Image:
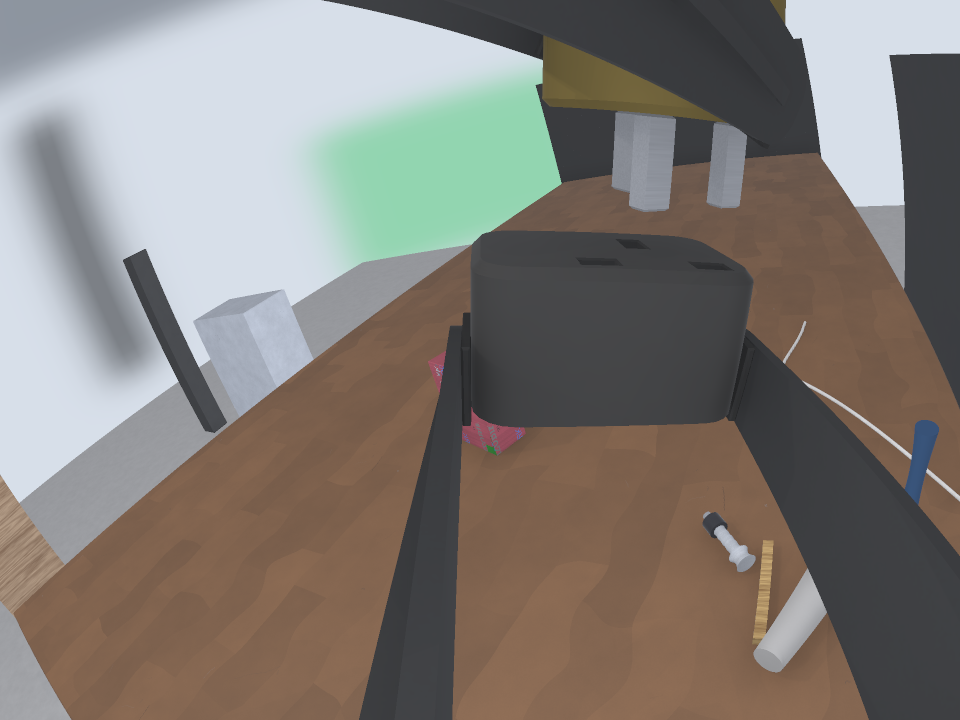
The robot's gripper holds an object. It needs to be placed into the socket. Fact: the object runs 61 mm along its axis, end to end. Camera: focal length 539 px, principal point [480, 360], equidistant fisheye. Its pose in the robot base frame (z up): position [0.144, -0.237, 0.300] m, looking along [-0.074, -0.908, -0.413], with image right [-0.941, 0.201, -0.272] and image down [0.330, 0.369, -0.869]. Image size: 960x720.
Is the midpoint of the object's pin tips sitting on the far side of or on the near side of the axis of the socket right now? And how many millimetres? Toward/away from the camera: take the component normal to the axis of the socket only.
far side, 5.6 mm
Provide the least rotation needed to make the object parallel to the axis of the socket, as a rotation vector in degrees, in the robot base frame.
[3, 0, 1]
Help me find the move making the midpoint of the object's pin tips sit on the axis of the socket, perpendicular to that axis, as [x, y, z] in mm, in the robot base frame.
[4.1, 4.1, 1.0]
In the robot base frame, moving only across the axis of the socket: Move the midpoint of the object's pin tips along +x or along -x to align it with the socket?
+x
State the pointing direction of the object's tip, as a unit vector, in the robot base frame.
[0.26, -0.09, -0.96]
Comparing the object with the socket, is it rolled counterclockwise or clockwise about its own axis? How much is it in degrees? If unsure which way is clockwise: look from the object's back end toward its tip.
counterclockwise, 27.2°
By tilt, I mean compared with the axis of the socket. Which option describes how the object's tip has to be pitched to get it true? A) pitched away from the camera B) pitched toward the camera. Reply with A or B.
B
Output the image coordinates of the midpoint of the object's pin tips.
[654, 198]
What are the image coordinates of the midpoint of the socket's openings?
[642, 251]
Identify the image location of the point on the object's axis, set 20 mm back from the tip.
[661, 101]
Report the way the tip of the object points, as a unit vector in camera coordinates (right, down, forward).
[0.00, 0.89, 0.46]
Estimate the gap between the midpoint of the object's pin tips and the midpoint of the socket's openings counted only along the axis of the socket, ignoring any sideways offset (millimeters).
10.4 mm
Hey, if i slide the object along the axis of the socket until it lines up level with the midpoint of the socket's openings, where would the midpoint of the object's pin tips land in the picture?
[650, 247]
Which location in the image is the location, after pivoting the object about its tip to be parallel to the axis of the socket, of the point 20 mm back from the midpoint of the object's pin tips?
[659, 101]
